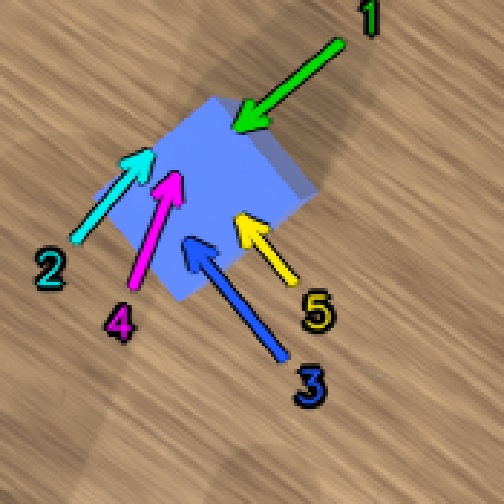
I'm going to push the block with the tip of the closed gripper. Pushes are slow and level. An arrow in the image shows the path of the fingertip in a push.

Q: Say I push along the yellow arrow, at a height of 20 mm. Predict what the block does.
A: It slides along with almost no turn.
